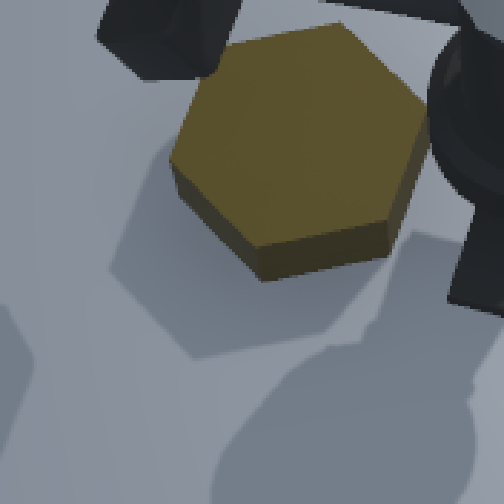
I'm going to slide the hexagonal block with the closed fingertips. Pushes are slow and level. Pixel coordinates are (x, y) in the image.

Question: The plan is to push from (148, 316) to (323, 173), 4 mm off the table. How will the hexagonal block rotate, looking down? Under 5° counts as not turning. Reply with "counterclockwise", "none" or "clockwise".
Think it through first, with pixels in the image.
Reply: In the image, it goes mostly right.
The center of mass is at (301, 151). Projected to the push's height, it's at (303, 164).
The push's line passes below the center of mass.
Pushing right, below the center of mass, turns it counterclockwise.
Answer: counterclockwise
